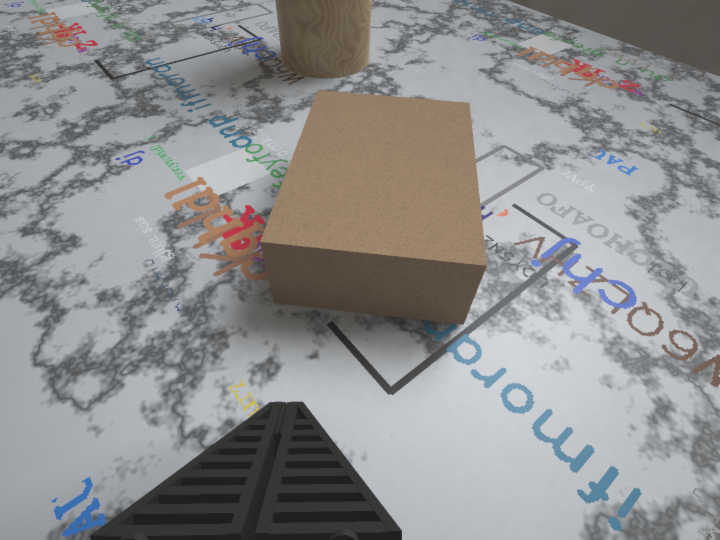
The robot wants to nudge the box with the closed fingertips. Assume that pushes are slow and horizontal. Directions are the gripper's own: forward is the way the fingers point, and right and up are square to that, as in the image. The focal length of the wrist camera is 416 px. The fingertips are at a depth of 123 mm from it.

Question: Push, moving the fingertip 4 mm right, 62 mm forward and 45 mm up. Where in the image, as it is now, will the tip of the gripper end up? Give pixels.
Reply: (314, 233)

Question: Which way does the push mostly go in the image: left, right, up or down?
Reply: up

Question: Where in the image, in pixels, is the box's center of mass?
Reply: (381, 192)

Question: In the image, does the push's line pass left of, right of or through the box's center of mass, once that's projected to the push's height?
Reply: Left of it

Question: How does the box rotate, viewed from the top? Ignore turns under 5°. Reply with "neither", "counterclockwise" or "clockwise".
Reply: clockwise

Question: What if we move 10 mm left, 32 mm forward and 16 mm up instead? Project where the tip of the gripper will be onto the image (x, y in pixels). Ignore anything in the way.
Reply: (269, 324)
